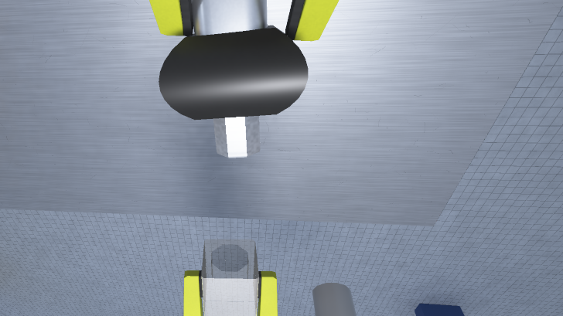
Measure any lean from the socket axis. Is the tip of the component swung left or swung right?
It's swung right.
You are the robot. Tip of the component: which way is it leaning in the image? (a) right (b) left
a
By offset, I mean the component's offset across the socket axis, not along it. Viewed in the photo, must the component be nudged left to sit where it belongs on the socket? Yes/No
Yes
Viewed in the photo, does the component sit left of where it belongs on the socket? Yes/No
No
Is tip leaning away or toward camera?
toward
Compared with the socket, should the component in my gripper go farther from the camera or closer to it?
It should go farther from the camera.
